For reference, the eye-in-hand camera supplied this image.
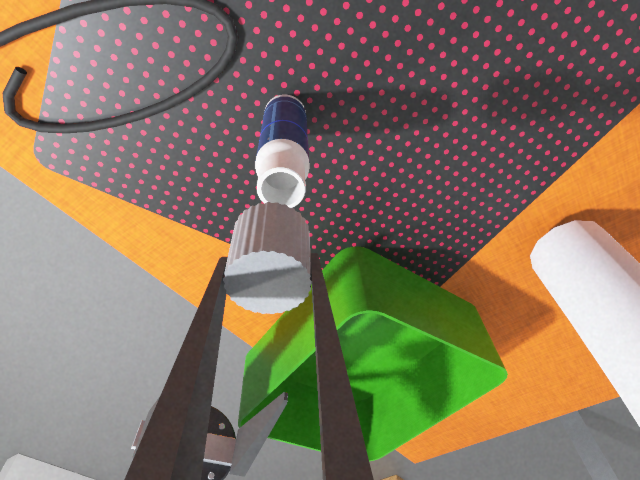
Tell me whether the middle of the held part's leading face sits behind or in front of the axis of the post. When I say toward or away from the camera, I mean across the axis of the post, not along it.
In front
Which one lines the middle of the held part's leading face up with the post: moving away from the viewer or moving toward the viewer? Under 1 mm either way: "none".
Away
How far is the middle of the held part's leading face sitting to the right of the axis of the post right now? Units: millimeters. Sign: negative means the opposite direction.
-2.7
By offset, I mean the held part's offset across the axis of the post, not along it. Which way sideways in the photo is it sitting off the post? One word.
left
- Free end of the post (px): (281, 189)
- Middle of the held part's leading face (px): (272, 233)
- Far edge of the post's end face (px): (279, 209)
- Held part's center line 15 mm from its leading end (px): (269, 258)
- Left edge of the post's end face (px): (257, 187)
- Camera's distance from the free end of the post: 18.8 cm
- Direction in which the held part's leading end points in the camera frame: [-0.05, -0.61, 0.79]
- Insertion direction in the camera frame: [-0.05, -0.62, 0.79]
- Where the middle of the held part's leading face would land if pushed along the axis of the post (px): (275, 183)
